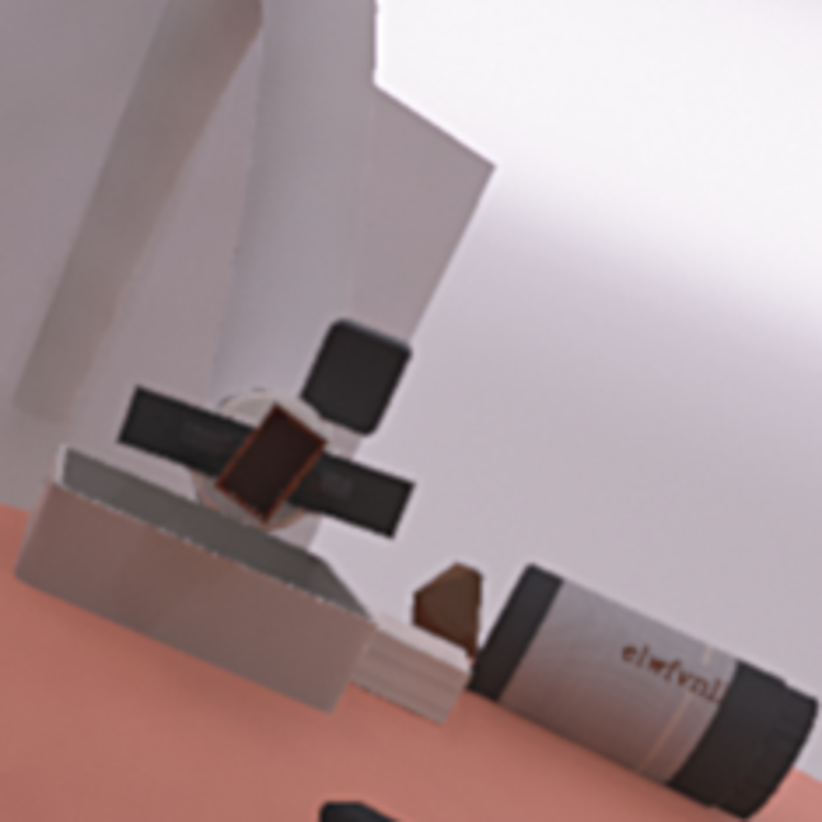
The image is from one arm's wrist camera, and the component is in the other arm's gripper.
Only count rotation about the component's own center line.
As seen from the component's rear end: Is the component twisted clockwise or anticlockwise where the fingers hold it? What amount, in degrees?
anticlockwise, 16.7°
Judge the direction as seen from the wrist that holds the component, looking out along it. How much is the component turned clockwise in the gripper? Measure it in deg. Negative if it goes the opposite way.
-16.7
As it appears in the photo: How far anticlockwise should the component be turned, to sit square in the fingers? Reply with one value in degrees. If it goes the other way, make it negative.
16.7
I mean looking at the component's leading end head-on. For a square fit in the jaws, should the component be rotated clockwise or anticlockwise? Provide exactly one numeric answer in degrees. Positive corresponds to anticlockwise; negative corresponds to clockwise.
16.7
